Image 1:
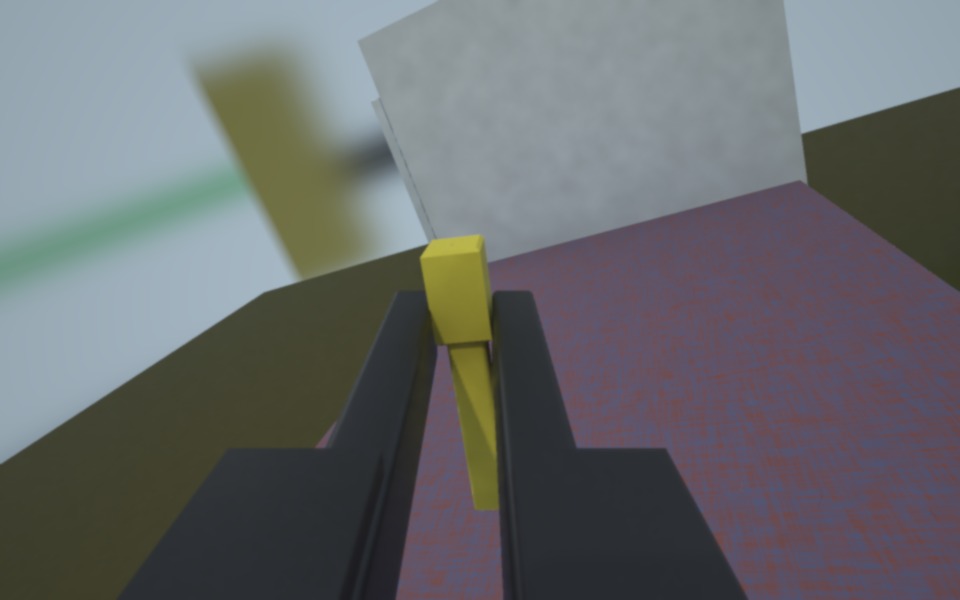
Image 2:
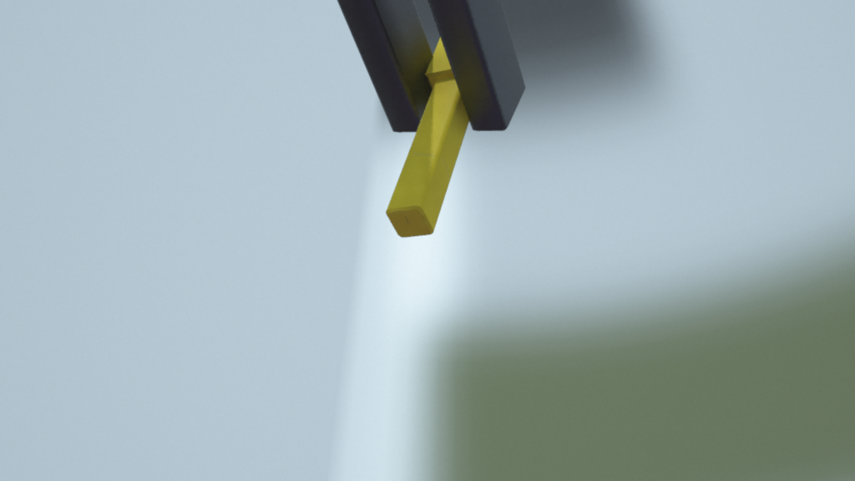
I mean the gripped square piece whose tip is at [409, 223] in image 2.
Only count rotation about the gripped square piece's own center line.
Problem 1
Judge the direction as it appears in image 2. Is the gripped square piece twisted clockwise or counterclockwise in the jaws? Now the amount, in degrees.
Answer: 4° counterclockwise
